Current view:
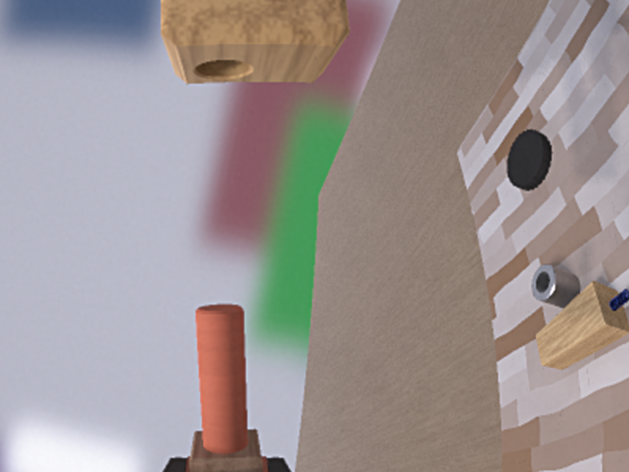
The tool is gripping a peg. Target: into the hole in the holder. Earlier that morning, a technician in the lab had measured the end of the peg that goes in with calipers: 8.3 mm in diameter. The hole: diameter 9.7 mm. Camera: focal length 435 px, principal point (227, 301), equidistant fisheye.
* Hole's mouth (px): (223, 70)
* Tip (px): (219, 307)
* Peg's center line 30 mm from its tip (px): (226, 463)
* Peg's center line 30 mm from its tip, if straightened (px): (225, 461)
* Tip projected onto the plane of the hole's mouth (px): (211, 66)

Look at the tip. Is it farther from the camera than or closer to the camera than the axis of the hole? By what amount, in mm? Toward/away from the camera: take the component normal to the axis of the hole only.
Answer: Closer, 2.1 mm

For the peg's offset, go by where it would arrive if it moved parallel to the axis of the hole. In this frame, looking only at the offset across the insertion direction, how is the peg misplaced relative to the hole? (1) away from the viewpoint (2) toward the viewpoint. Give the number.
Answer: 2

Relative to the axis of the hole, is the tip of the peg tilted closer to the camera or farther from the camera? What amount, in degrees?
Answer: Farther, 2.0°
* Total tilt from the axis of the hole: 2.1°
